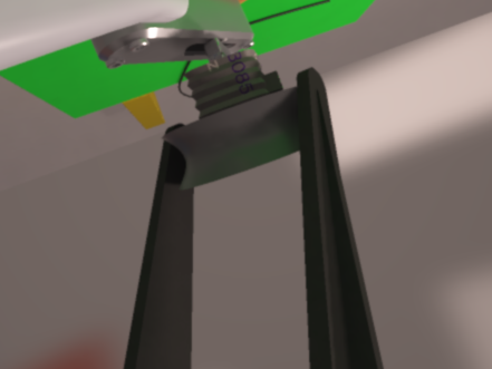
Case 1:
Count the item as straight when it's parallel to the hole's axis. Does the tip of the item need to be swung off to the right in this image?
No.
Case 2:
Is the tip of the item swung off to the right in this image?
Yes.
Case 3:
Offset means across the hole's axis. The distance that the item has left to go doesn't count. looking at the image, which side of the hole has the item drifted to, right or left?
right
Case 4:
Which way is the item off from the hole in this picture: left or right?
right
